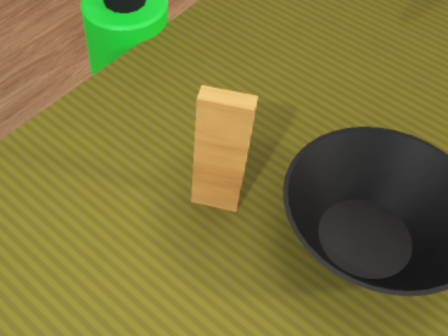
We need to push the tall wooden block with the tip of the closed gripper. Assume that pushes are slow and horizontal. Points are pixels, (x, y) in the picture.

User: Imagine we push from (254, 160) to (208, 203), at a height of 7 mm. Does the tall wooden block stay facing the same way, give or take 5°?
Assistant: No
